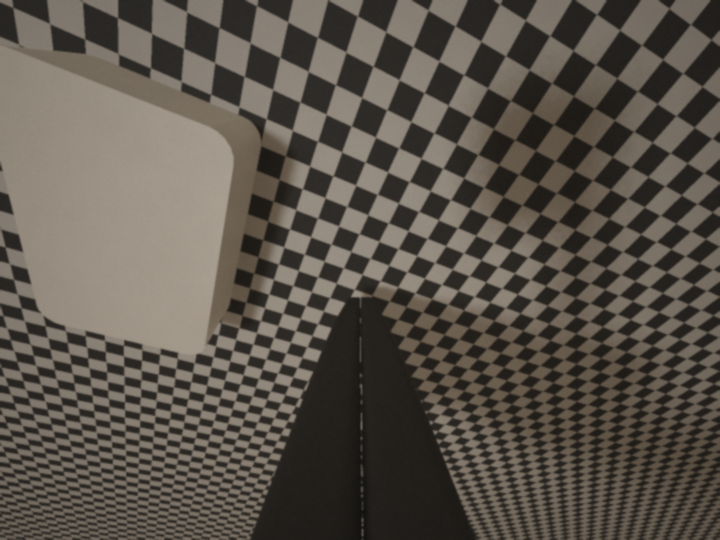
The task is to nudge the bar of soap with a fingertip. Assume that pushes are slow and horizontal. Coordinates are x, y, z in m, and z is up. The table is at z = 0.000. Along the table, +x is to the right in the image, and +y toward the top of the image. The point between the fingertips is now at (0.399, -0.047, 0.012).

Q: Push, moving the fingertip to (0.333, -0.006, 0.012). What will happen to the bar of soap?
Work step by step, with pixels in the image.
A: The push goes from (360, 303) to (159, 205).
In the image, it goes mostly left.
The center of mass is at (147, 227).
The push's line passes above the center of mass.
Pushing left, above the center of mass, turns it counterclockwise.
Answer: It slides, and turns counterclockwise by about 25° (seen from above).

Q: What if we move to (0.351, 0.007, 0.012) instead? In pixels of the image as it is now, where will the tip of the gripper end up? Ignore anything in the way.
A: (203, 164)
